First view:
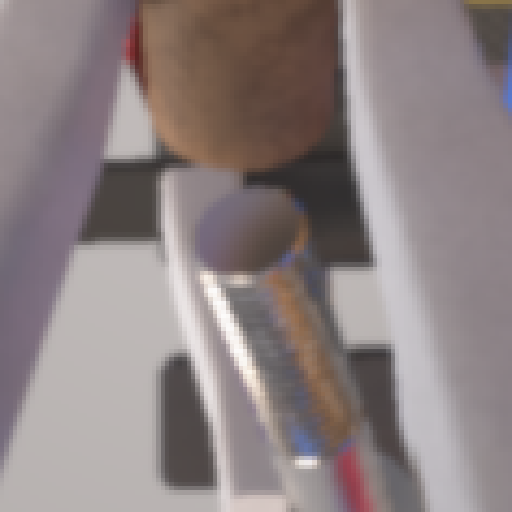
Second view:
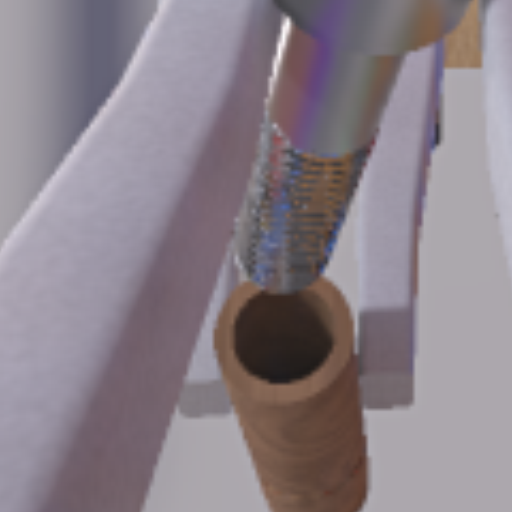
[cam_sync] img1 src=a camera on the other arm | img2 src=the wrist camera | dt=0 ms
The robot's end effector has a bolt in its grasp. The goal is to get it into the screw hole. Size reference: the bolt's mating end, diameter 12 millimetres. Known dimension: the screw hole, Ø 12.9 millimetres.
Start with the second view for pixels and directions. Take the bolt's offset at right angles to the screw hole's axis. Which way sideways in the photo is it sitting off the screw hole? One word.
right
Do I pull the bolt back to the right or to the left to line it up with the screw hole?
left
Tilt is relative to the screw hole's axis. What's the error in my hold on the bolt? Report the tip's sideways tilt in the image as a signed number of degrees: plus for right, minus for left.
-12°
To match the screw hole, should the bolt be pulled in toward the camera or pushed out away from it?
Pulled in
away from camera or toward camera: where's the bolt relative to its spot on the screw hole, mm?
away from camera, 5 mm
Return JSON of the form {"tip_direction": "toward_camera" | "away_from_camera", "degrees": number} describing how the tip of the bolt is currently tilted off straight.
{"tip_direction": "away_from_camera", "degrees": 3}
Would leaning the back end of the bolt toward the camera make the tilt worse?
Yes
